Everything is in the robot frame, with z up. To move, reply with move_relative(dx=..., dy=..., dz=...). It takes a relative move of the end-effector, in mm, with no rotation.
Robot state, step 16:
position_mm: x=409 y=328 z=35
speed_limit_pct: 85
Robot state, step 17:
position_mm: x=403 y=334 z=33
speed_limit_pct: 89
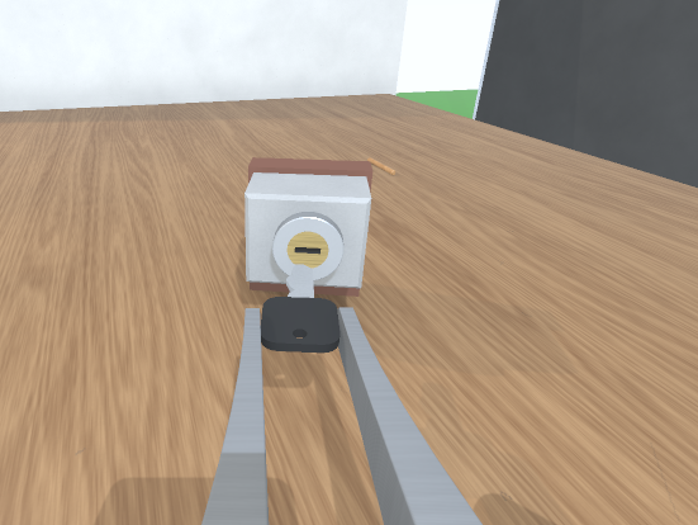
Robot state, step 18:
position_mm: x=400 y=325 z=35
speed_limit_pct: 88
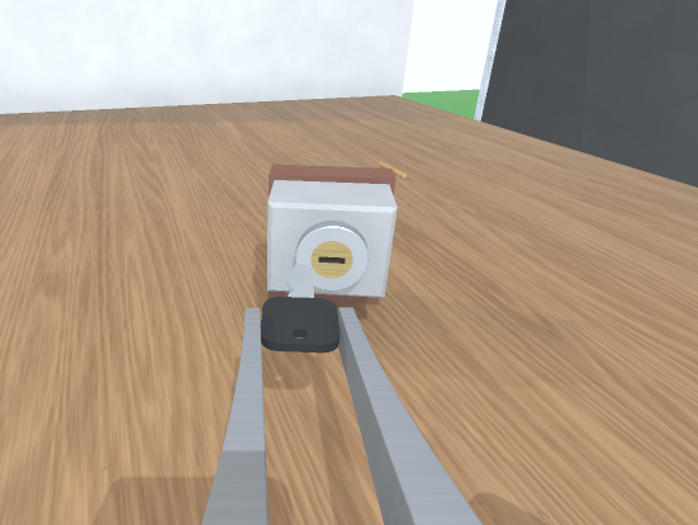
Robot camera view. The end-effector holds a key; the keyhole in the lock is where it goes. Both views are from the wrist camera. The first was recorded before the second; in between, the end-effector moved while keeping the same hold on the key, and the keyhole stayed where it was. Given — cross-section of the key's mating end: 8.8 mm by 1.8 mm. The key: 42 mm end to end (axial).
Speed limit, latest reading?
88%
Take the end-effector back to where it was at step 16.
move_relative(dx=9, dy=3, dz=0)
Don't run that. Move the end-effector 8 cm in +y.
move_relative(dx=0, dy=80, dz=0)
